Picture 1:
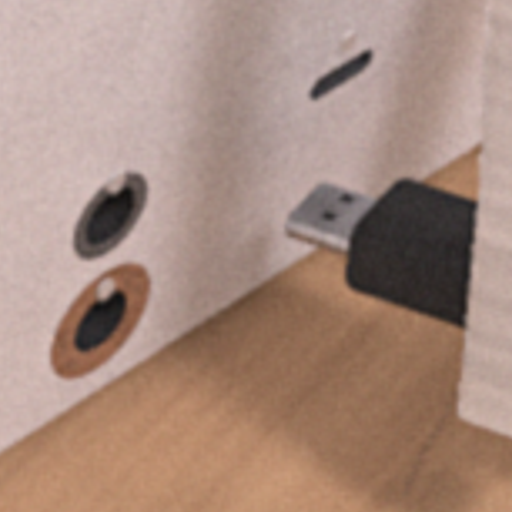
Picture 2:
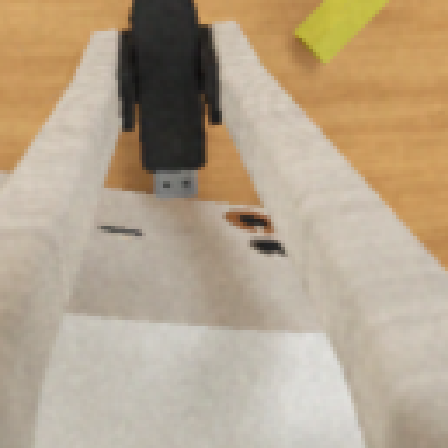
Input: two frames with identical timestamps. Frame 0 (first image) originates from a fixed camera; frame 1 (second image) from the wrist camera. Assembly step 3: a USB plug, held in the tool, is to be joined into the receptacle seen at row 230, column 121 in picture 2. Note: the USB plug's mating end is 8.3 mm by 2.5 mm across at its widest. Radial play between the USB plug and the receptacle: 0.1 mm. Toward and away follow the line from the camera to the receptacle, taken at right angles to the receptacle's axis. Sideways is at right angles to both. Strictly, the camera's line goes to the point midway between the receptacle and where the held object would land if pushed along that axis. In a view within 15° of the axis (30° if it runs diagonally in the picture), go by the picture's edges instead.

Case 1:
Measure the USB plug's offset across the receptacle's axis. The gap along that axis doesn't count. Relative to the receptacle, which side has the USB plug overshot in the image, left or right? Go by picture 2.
Right

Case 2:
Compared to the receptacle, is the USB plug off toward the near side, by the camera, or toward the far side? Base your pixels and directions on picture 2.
Toward the far side, 8.3 mm.

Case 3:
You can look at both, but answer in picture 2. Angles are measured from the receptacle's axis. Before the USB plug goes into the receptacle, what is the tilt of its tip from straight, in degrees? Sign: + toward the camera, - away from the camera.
-10°

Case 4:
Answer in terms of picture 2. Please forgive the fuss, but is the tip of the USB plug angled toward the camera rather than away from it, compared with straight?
No

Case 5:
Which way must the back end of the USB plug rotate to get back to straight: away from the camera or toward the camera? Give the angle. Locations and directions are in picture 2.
Away from the camera, 10°

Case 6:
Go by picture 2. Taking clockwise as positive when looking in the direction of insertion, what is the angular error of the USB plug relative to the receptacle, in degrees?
8°

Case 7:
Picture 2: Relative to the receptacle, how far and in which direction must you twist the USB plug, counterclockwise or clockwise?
Twist it 8° counterclockwise.

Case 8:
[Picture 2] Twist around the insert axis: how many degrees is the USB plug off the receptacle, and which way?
8°, clockwise

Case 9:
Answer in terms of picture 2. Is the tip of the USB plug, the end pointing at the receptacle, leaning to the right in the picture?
Yes
